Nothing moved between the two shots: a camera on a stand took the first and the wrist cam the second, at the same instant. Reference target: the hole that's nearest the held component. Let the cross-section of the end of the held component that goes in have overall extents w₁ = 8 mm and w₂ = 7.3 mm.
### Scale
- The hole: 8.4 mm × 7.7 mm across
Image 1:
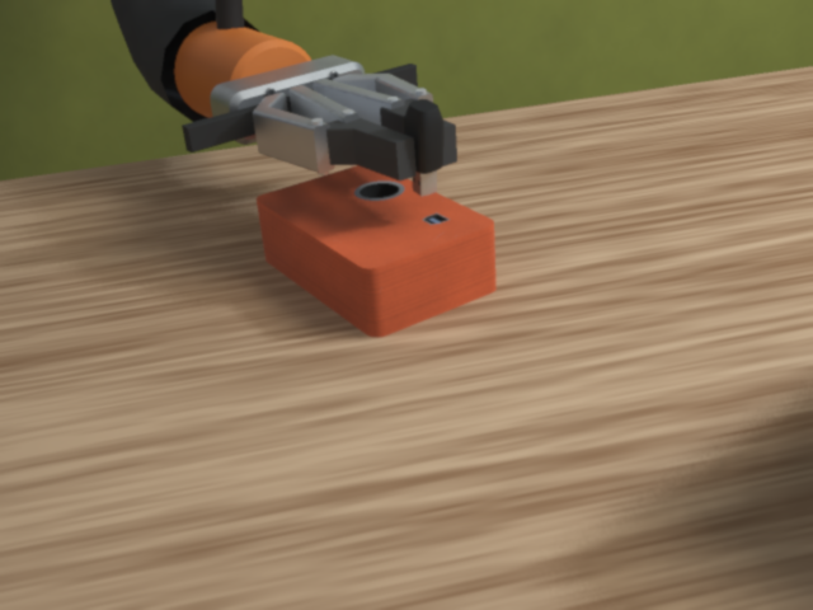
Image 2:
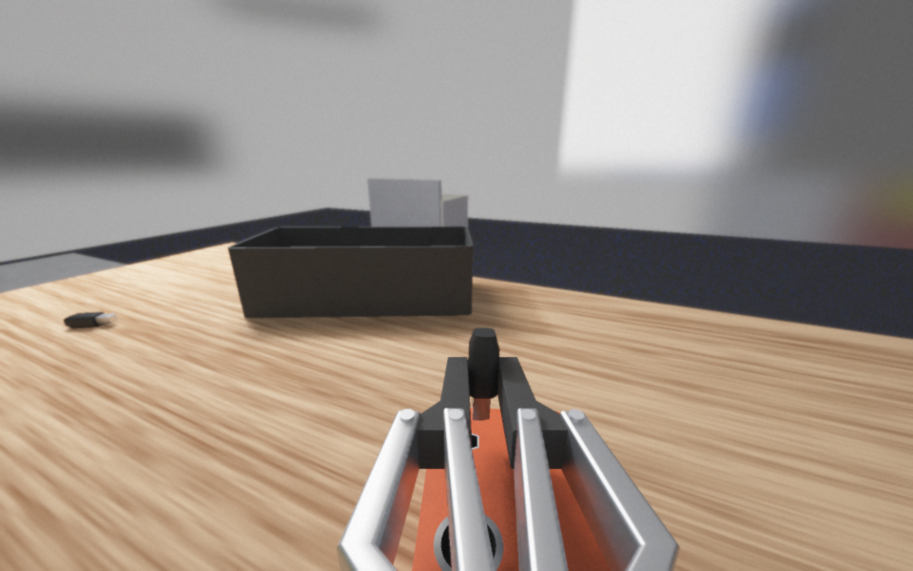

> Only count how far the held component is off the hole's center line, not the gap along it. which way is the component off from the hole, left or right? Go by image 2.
right
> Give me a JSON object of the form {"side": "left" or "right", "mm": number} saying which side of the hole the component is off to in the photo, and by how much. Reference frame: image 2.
{"side": "right", "mm": 4.8}
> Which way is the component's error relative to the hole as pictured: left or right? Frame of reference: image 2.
Right
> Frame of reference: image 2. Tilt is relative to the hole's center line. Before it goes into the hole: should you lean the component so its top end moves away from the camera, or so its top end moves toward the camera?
toward
